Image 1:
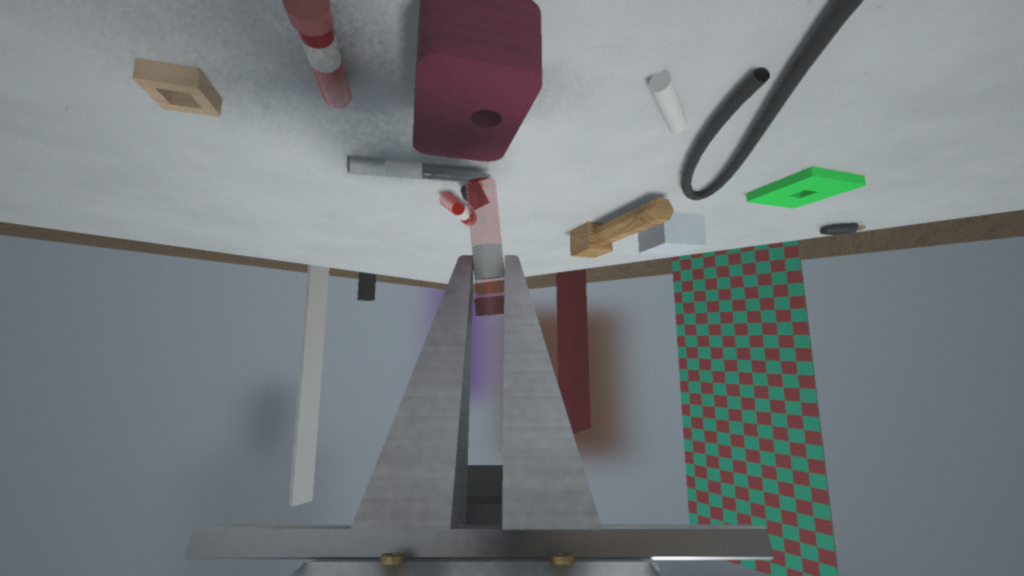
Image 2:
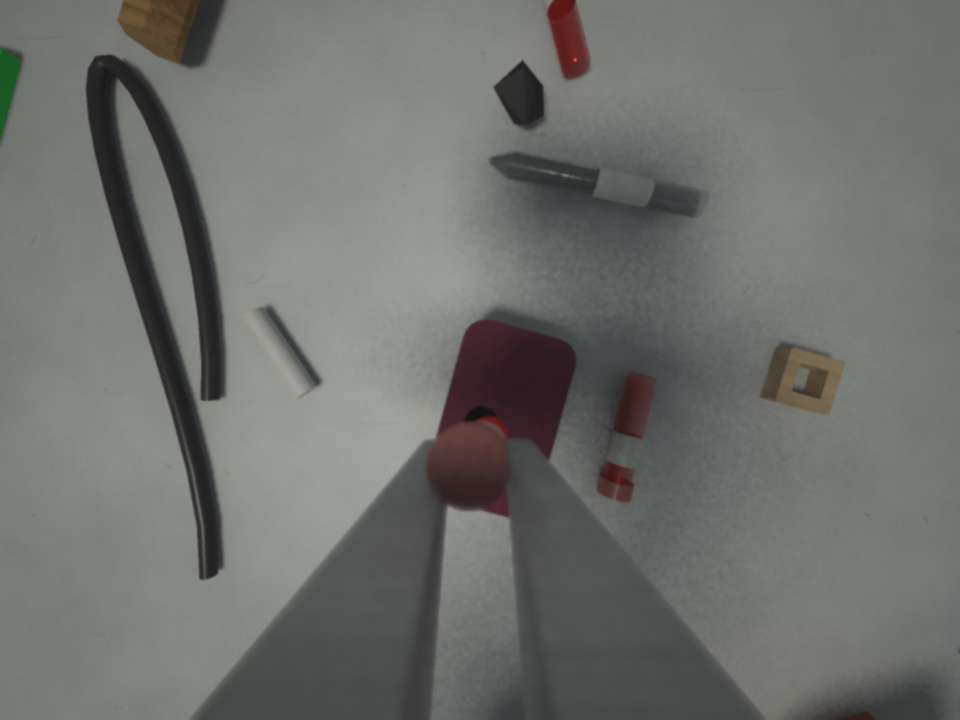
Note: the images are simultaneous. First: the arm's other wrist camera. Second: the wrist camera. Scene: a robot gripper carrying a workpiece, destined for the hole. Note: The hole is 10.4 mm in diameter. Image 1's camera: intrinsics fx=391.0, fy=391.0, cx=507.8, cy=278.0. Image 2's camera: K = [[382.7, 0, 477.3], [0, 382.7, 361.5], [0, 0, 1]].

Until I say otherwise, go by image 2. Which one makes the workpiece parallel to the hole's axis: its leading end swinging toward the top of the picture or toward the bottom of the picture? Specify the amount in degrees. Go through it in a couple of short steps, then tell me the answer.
Leading end at (488, 435)
30 mm back along its center line: (476, 453)
If it were straight, that would be at (493, 475)
The difference has a component of 21.4 px toward the top of the picture
At about 5.87 px/mm, that's 21.4 / 5.87 = 3.6 mm
Its back end leans asin(3.6 / 30) = 7° that way, so its leading end points toward the bottom of the picture
Answer: Up, 7 degrees
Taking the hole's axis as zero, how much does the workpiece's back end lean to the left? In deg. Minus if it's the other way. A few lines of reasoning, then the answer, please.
Leading end at (488, 435)
30 mm back along its center line: (476, 453)
If it were straight, that would be at (493, 475)
The difference has a component of 16.9 px to the left
At about 5.92 px/mm, that's 16.9 / 5.92 = 2.9 mm
Its back end leans asin(2.9 / 30) = 6° that way, so its leading end points to the right
Answer: 6
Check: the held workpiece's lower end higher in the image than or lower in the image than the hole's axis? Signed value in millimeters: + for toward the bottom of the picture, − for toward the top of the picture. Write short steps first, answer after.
Leading end at (488, 435), hole at (481, 423)
Gap along the axis ≈ 21.3 mm
Pushed straight in, it lands at (486, 420)
Its miss has a component of 3.0 px toward the top of the picture
Scale that way ≈ 3.29 px/mm
Offset = 3.0 / 3.29 = 0.9 mm
Answer: -0.9
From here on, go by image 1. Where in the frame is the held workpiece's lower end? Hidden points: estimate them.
(480, 181)
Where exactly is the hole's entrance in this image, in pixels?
(486, 118)
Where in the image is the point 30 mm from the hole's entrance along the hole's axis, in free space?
(485, 206)
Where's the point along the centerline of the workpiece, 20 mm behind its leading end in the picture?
(486, 243)
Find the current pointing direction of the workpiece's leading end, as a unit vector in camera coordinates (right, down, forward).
[-0.10, -0.99, 0.03]
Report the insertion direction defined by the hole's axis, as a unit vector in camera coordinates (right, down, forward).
[0.00, -0.99, 0.16]
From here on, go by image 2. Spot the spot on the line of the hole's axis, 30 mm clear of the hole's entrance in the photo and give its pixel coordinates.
(482, 448)
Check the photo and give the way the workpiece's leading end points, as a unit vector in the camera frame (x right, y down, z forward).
[0.10, 0.09, 0.99]
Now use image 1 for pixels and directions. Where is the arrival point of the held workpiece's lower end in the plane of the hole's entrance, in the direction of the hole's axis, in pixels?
(481, 120)
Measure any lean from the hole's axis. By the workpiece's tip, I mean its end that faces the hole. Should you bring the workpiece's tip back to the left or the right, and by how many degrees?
The right, 6°
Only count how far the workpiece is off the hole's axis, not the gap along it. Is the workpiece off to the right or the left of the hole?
It's off to the left.
